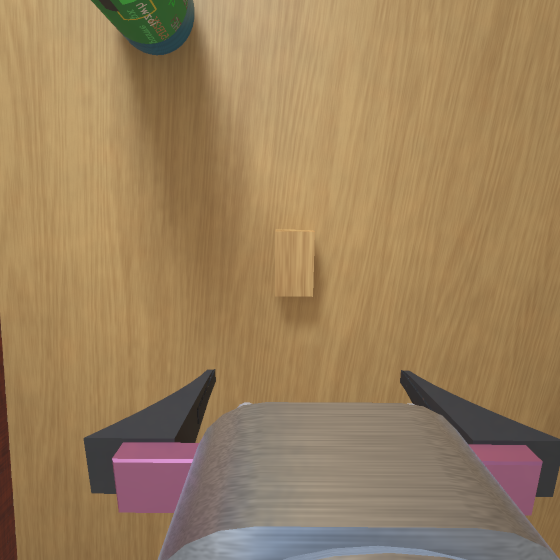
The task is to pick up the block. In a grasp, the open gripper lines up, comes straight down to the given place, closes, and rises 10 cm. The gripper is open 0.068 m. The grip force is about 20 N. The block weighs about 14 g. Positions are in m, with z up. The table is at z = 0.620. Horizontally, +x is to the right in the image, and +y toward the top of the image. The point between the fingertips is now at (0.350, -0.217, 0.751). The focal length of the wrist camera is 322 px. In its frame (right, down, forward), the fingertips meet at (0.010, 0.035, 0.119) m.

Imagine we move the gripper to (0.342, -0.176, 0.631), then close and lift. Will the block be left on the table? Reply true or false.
false

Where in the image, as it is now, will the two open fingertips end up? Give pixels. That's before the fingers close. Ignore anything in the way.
(236, 237) and (332, 237)

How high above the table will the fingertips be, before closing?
0.011 m
